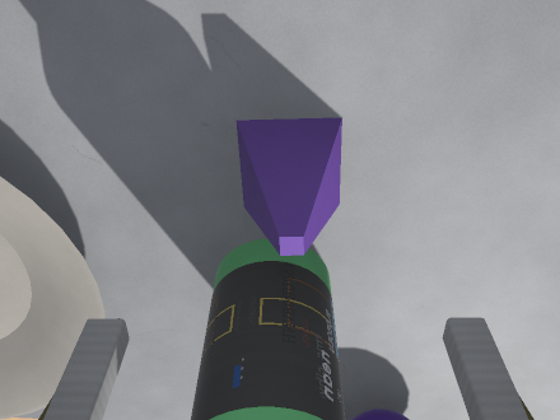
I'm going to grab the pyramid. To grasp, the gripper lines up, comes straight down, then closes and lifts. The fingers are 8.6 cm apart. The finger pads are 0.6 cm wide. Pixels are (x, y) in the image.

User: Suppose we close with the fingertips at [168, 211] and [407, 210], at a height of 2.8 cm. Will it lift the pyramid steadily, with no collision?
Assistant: Yes.
